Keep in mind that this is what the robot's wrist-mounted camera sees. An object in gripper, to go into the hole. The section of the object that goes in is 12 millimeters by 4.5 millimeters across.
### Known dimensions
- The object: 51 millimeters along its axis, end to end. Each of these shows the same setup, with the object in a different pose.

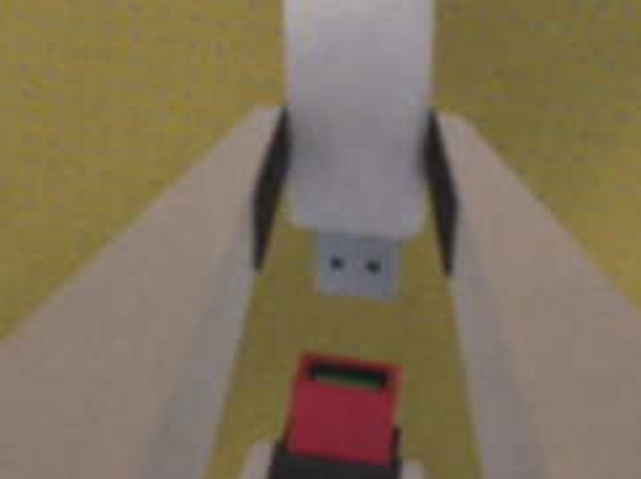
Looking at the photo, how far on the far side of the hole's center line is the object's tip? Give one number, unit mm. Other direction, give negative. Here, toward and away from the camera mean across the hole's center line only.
5.6

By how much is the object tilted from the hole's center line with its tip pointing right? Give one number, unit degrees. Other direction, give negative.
5

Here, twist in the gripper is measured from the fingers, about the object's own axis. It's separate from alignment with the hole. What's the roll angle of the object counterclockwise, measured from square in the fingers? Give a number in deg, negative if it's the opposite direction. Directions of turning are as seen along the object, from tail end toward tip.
-9

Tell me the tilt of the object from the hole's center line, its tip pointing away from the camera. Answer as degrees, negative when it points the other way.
0
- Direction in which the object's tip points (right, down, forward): [-0.03, 0.88, 0.48]

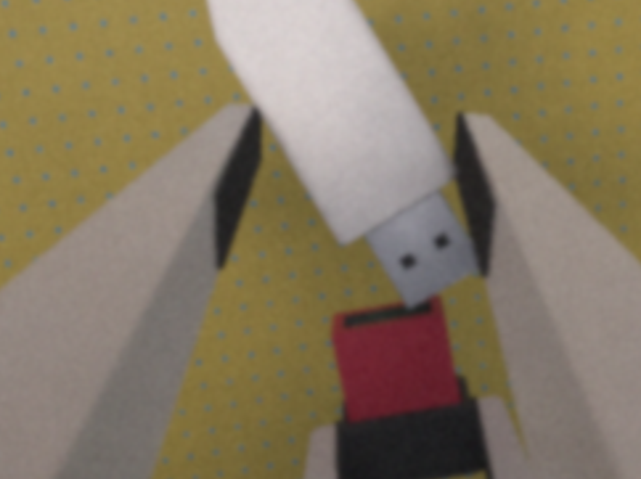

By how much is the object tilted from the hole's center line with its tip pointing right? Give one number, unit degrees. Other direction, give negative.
21

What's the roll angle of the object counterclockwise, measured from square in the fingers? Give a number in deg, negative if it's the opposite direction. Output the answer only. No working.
-7

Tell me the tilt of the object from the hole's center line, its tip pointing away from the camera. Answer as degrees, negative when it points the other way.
-14
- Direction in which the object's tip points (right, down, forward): [0.52, 0.85, 0.01]

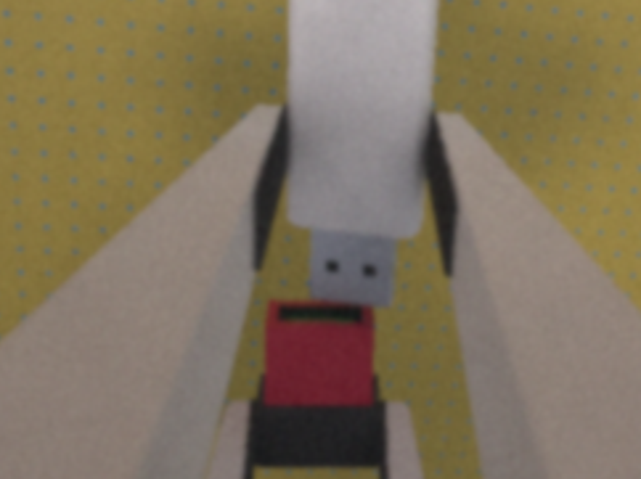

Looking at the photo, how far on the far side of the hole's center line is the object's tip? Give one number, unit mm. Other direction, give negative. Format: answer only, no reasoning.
2.1

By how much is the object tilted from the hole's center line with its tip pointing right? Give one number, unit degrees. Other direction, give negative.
0

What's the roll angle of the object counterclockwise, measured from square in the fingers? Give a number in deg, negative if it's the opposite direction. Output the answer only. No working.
-11

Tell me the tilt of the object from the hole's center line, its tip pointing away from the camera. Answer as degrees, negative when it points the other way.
0
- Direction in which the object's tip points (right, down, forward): [-0.06, 0.92, 0.38]

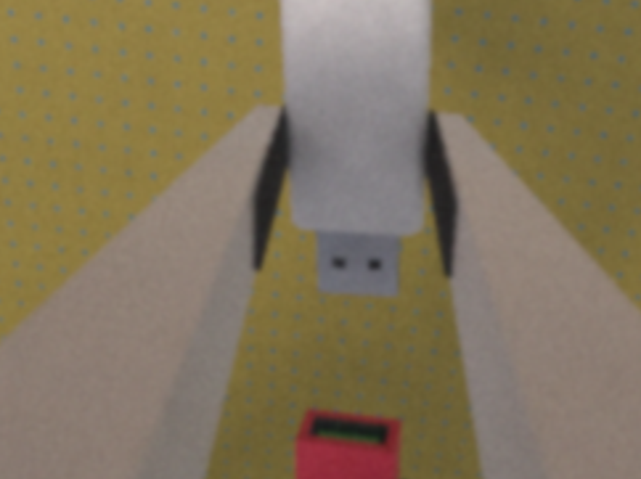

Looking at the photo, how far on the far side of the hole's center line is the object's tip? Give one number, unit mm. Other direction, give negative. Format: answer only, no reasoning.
4.5

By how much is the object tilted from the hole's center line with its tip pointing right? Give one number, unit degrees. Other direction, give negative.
1

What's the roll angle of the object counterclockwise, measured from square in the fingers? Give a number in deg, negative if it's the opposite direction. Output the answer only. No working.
-6

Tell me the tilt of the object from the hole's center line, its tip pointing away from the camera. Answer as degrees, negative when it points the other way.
5
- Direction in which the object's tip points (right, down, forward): [-0.02, 0.86, 0.50]

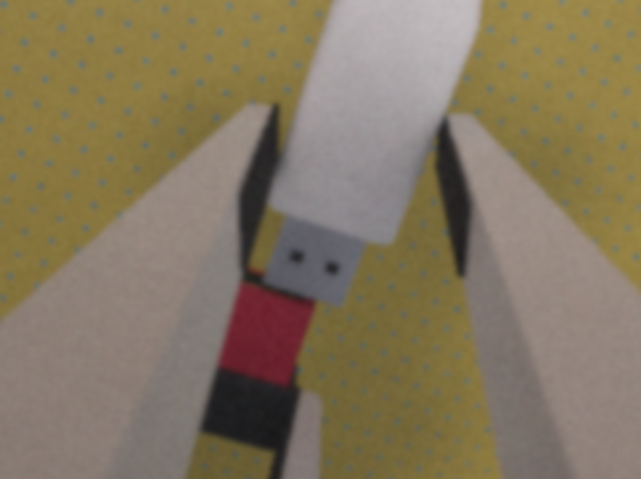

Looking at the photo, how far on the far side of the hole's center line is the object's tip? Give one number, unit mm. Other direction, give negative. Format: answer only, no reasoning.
-0.5

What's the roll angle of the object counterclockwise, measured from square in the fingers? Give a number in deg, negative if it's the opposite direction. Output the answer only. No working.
-1

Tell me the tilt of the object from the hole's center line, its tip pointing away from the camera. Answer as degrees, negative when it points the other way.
4
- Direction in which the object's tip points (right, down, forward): [-0.35, 0.88, 0.33]

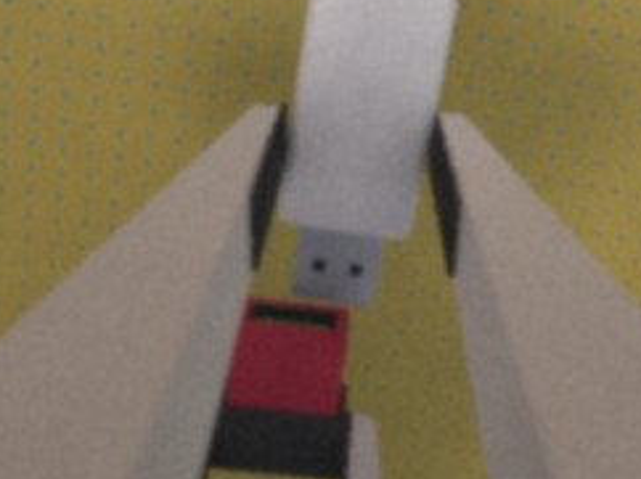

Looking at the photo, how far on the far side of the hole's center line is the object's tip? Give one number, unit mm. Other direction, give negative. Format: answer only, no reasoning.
6.5

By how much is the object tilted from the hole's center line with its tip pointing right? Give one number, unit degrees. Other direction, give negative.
-2

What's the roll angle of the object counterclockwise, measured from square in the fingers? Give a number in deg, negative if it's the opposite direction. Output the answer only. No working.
1

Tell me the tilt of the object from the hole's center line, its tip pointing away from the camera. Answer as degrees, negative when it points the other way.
-1
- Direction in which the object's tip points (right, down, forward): [-0.18, 0.92, 0.35]
